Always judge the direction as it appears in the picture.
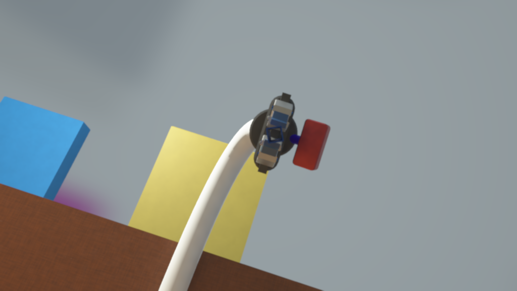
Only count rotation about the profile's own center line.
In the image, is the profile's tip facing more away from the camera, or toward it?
Toward

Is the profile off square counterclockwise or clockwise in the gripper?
Counterclockwise
